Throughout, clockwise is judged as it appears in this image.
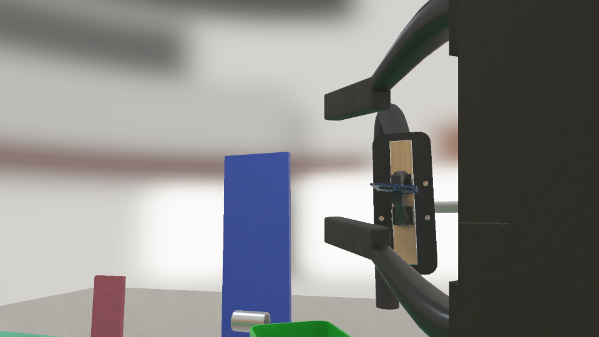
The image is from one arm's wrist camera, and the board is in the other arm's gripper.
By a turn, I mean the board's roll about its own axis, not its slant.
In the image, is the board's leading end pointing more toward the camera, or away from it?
Toward
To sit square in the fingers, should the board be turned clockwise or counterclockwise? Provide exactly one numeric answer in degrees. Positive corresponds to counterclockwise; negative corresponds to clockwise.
6
